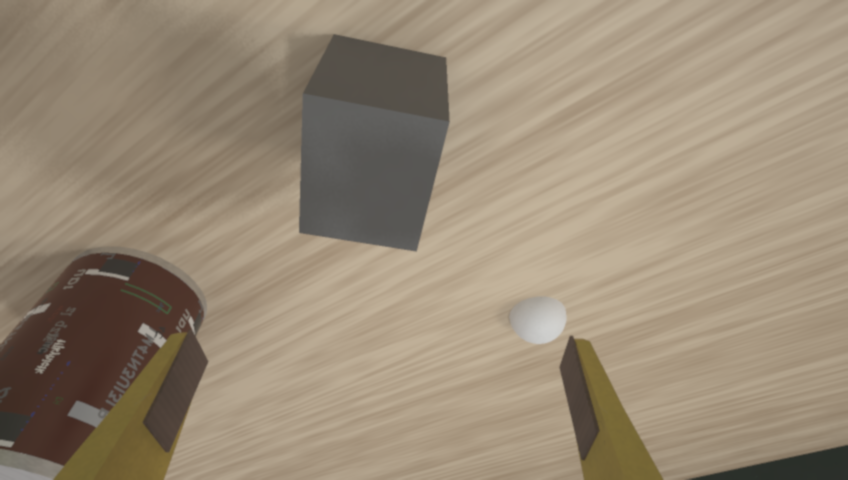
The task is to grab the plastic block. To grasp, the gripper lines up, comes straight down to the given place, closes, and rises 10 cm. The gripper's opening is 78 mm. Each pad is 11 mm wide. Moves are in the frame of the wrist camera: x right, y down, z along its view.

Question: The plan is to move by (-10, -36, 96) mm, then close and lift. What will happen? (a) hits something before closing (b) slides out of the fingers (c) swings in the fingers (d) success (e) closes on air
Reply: b
